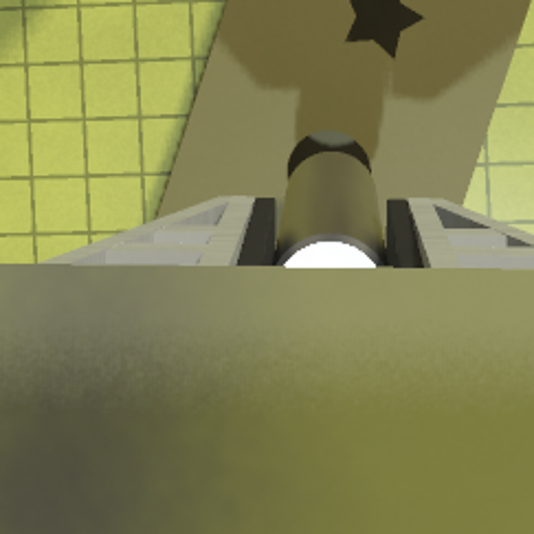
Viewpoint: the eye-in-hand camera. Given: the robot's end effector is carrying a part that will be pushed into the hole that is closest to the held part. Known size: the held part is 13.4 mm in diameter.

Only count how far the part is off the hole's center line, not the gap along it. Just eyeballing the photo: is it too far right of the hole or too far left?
It's too far right.
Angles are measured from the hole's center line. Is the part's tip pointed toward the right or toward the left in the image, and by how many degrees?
Toward the left, 6°
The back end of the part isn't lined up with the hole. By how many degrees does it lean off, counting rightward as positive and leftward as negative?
+6°
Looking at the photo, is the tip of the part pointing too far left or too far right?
It's pointing too far left.
